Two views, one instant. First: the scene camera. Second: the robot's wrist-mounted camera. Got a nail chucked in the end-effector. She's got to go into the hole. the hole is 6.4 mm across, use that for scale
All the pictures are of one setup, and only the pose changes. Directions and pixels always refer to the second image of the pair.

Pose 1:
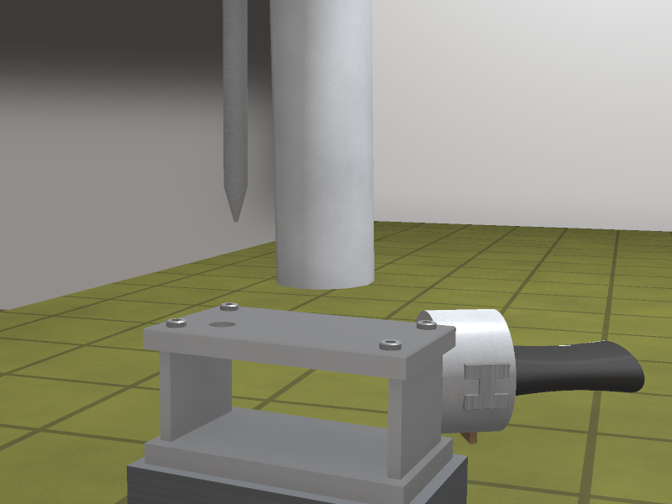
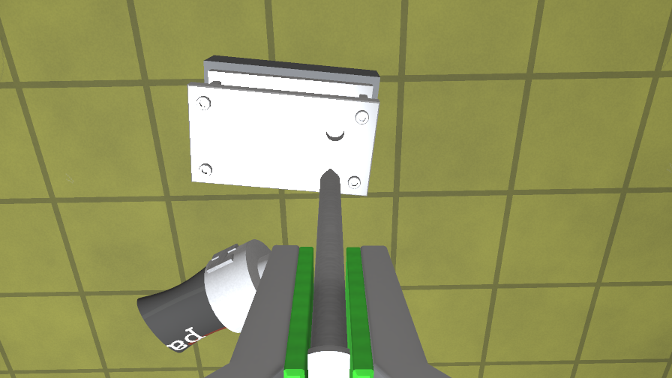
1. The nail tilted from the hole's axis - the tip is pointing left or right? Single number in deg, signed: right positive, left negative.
0

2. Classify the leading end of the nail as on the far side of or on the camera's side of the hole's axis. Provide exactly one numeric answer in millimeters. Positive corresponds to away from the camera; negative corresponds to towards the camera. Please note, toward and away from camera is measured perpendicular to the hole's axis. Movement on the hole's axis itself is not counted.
4.2

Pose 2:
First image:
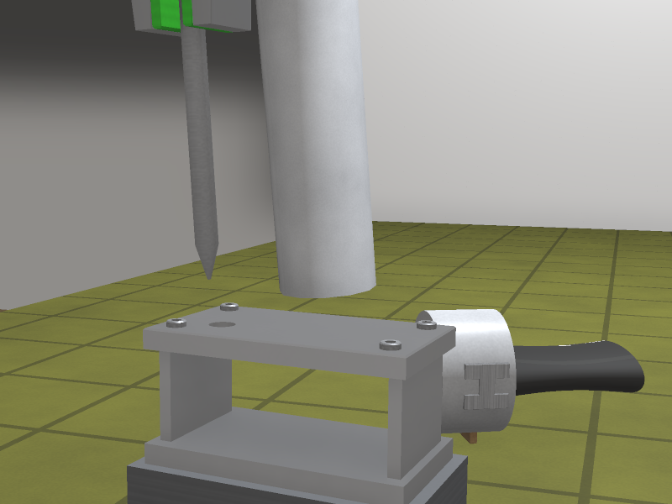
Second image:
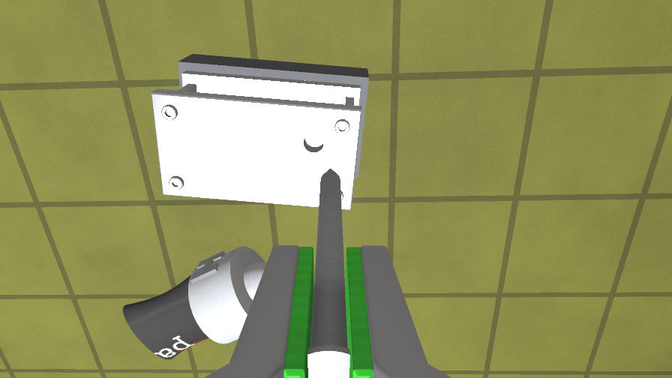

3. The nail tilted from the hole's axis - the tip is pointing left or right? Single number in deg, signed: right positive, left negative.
-2

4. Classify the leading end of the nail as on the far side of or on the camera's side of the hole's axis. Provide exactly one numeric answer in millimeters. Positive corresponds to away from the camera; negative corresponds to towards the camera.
3.6

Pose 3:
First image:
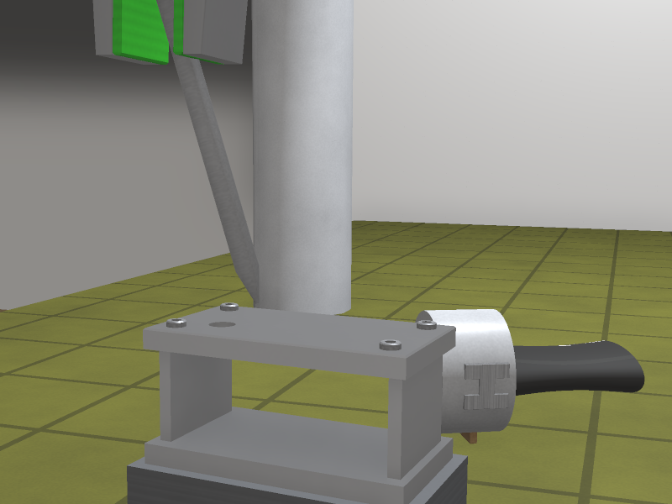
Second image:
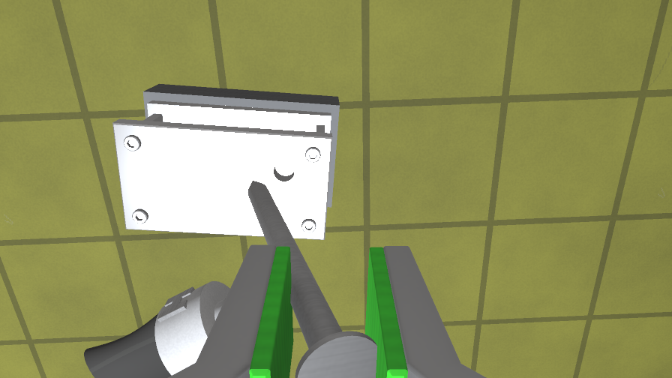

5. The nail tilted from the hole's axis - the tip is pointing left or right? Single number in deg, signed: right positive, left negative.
-16

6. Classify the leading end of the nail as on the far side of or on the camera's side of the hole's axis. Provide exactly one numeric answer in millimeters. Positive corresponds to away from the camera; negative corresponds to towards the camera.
3.9

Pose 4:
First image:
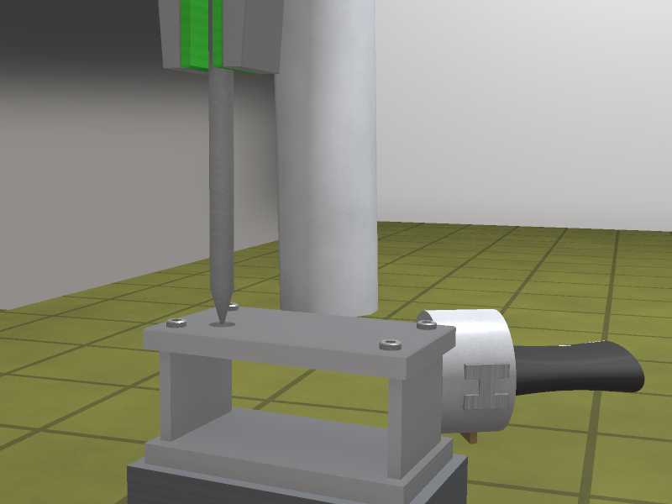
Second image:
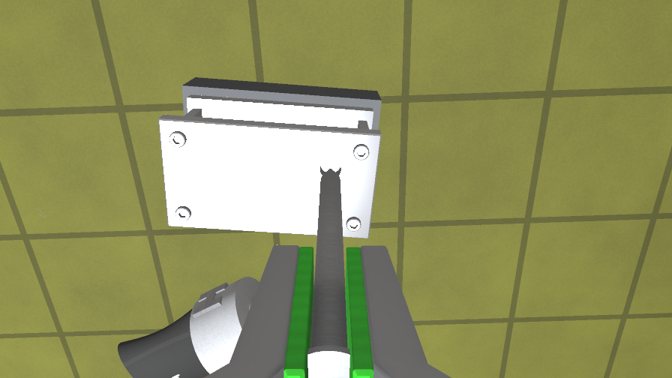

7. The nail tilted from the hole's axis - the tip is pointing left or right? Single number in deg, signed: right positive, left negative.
0

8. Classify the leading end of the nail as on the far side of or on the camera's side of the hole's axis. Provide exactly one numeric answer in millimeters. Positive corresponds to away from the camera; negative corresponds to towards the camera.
0.0

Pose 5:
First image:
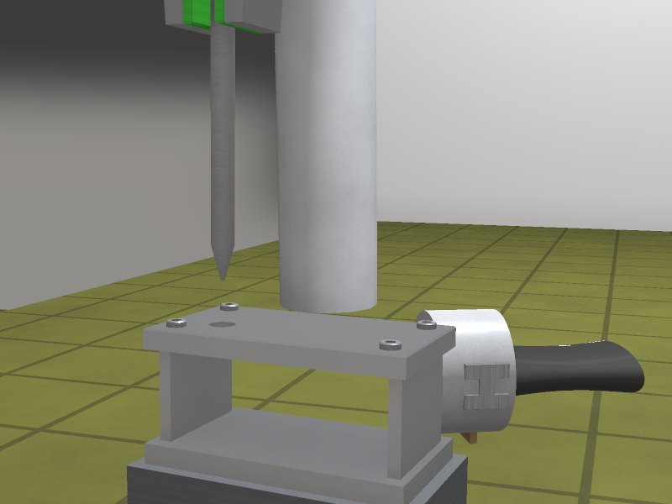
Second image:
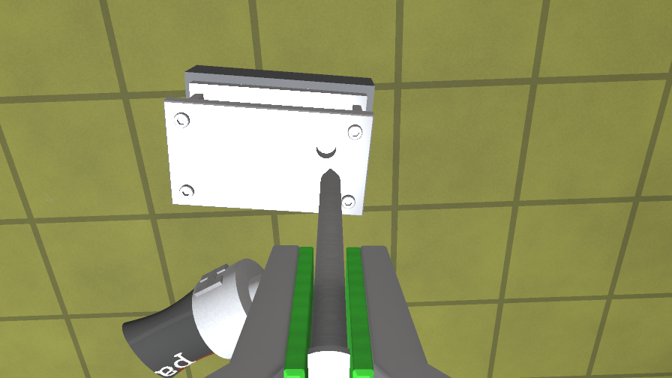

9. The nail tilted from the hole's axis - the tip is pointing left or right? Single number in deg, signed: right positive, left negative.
0

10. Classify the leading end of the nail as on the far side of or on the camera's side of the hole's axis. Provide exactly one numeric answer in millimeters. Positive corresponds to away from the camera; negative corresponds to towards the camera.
3.0
